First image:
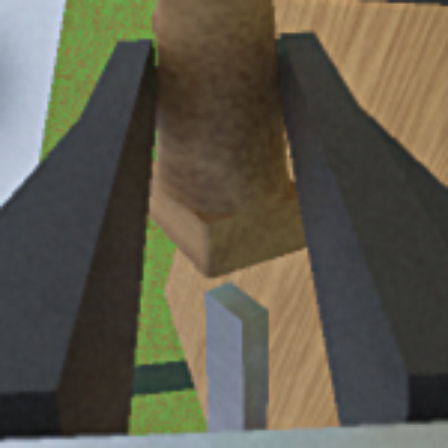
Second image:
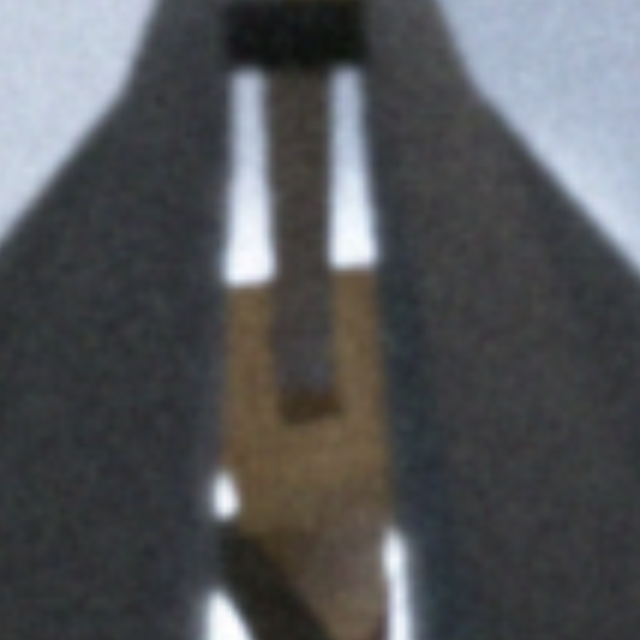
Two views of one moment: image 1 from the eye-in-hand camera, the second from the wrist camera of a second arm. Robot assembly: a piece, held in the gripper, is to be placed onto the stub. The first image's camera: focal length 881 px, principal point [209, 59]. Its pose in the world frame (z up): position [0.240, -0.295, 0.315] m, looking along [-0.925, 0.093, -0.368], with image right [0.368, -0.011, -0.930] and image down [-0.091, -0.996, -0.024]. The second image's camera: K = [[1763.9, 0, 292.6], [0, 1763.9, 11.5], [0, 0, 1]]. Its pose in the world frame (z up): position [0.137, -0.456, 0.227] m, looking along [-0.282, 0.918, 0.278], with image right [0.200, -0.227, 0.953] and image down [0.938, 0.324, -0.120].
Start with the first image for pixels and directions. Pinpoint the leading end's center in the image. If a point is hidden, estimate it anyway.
[224, 231]
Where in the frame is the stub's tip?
[236, 300]
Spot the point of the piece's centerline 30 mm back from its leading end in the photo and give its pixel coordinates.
[215, 29]
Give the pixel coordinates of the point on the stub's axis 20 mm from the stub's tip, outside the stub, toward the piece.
[234, 173]
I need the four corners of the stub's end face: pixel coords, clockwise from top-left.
[204, 291], [230, 281], [268, 309], [242, 321]
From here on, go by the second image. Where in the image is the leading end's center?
[304, 370]
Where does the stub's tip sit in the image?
[302, 338]
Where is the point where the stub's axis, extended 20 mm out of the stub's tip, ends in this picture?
[305, 447]
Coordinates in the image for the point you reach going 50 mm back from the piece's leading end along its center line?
[324, 587]
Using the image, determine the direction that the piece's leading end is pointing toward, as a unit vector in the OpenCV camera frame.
[-0.05, -0.63, -0.78]
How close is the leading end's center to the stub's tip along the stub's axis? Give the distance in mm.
10 mm
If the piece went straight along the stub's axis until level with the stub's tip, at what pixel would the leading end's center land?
[303, 312]
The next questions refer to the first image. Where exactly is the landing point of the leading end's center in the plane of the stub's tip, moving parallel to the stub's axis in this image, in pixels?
[225, 293]
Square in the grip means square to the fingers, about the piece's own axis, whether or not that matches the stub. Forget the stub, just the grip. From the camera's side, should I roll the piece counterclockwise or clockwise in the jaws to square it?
clockwise
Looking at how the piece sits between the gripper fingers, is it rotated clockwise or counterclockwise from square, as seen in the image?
Counterclockwise
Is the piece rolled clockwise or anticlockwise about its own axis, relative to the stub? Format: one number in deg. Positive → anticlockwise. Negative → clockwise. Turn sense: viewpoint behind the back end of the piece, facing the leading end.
-8.2
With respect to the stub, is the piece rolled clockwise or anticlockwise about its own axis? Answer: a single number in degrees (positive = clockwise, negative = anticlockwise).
8.2
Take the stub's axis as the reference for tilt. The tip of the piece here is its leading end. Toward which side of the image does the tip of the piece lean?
Right
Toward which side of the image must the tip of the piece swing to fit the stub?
Left
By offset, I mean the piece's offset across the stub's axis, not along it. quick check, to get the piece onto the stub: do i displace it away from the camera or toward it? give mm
toward the camera, 2 mm
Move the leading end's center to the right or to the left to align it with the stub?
Right
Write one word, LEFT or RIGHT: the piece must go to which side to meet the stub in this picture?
RIGHT
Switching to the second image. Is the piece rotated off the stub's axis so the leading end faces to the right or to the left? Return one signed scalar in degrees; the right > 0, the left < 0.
-1.9
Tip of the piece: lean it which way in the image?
Right
